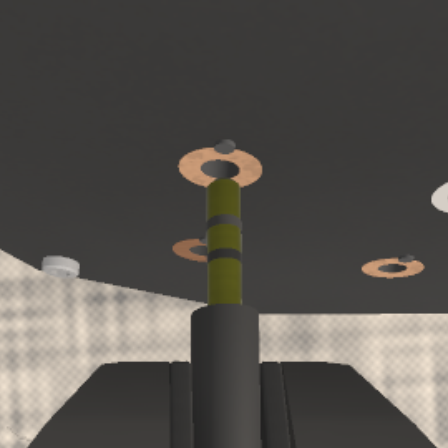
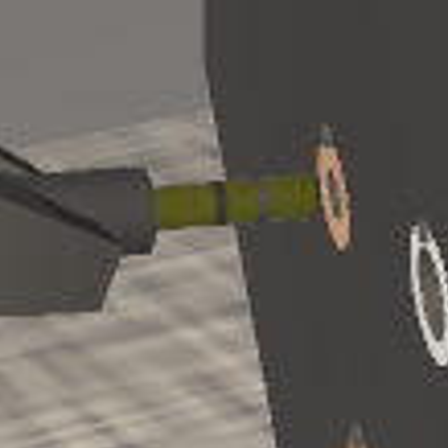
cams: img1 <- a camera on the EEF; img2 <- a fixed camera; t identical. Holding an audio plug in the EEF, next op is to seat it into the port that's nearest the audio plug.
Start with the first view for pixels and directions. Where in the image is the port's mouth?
(220, 169)
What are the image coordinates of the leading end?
(223, 184)
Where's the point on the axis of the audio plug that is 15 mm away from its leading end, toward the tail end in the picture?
(224, 325)
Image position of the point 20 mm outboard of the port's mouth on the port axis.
(203, 361)
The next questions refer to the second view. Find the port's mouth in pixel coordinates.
(334, 194)
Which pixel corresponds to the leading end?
(315, 195)
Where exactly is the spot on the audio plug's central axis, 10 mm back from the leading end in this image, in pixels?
(193, 205)
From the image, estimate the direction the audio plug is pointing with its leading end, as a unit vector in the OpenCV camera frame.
[0.92, -0.07, 0.39]
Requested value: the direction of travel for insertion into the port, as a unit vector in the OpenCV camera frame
[0.95, -0.16, 0.28]
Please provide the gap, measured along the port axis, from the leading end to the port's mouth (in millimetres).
1.6
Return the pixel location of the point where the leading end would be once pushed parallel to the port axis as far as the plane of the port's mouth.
(335, 192)
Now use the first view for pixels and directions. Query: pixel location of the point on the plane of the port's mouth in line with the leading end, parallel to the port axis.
(224, 168)
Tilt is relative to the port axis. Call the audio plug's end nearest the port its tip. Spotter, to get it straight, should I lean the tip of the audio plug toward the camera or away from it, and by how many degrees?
Toward the camera, 6°
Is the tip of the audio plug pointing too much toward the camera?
No
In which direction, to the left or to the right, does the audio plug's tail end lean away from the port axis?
Right
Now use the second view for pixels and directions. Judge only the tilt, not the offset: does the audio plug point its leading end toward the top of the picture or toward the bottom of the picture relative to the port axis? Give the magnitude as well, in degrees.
5 deg down
